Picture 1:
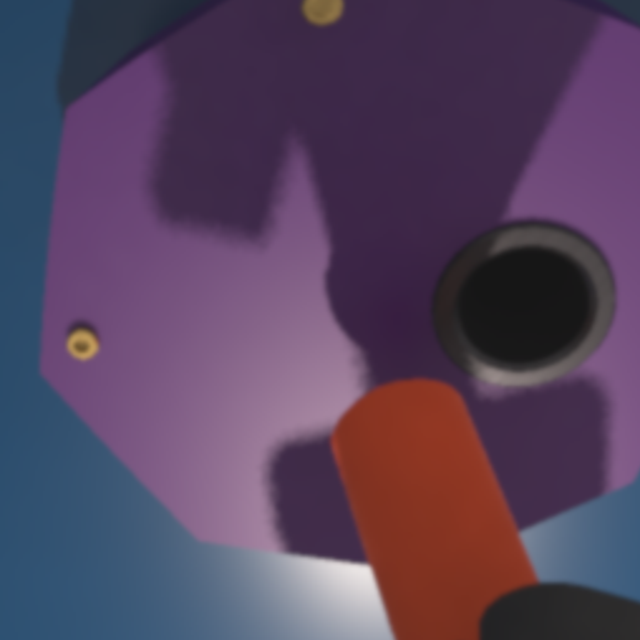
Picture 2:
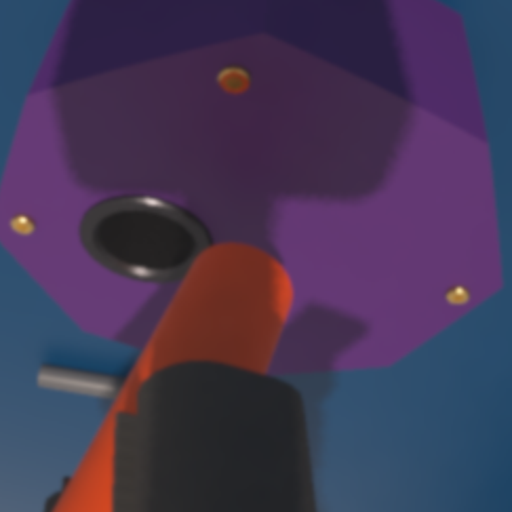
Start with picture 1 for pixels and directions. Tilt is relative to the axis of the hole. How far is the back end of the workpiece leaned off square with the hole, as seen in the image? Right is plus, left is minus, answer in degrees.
9°
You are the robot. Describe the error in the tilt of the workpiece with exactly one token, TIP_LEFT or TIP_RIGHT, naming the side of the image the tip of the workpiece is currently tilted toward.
TIP_LEFT
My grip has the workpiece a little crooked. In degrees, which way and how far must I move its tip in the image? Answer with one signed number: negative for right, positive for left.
-9°
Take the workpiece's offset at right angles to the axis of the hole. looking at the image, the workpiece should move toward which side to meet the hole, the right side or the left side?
the right side
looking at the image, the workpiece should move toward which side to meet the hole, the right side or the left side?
the right side
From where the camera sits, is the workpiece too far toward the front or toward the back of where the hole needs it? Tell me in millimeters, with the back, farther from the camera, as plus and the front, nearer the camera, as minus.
+5.1 mm
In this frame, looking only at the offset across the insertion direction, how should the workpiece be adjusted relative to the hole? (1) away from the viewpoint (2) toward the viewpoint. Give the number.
2
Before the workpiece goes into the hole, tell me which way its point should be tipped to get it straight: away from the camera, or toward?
Away
